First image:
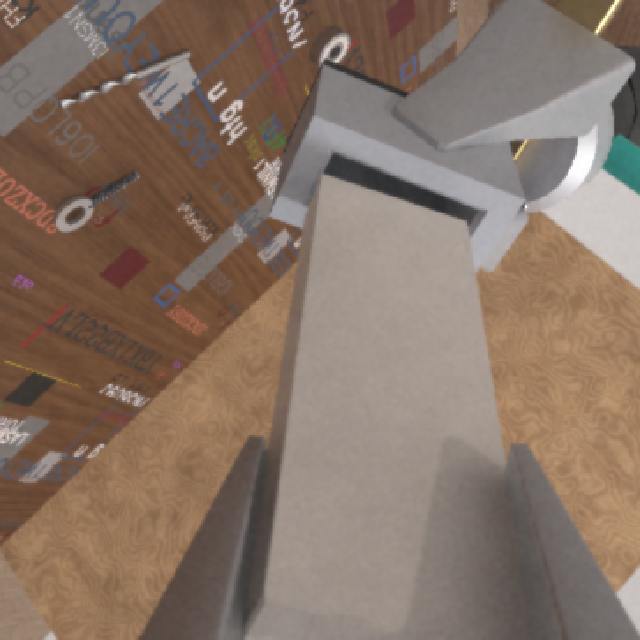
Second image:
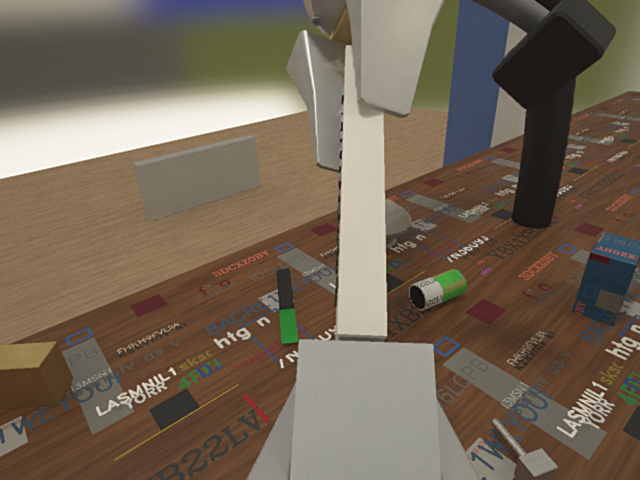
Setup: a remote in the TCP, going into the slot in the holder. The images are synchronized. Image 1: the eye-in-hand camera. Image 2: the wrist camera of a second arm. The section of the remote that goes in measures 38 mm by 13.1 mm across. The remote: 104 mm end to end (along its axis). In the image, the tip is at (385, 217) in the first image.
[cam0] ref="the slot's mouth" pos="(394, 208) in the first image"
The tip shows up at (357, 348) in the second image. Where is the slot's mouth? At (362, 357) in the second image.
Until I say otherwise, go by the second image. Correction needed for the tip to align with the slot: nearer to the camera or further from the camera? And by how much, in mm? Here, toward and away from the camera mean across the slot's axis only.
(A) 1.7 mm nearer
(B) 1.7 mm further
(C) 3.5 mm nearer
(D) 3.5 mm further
A

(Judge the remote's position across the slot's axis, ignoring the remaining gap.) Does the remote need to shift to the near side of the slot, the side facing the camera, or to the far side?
near

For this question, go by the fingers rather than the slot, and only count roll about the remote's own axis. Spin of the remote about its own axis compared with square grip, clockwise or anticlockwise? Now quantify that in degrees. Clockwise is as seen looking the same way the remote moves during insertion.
clockwise, 21 degrees

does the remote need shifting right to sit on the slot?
yes

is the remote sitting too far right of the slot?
no

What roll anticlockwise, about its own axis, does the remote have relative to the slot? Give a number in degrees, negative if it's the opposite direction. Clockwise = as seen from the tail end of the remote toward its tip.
+3

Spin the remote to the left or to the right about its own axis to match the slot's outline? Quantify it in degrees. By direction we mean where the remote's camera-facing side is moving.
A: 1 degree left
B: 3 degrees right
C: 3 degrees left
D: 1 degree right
C

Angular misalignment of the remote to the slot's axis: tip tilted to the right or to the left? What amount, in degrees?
0 degrees
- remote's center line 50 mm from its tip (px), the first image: (385, 361)
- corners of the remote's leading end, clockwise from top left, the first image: (323, 174), (463, 221), (443, 256), (308, 212)
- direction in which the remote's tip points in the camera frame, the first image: [0.07, -0.56, 0.83]
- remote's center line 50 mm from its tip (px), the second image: (358, 203)
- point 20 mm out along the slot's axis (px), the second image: (362, 292)
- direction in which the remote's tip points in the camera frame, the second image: [-0.05, 0.92, -0.39]
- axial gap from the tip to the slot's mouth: 3.0 mm
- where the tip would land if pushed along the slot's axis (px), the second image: (357, 358)
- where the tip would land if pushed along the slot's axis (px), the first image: (385, 210)

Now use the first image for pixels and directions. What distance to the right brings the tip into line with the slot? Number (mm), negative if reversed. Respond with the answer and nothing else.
+2.2

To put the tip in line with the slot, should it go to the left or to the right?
right
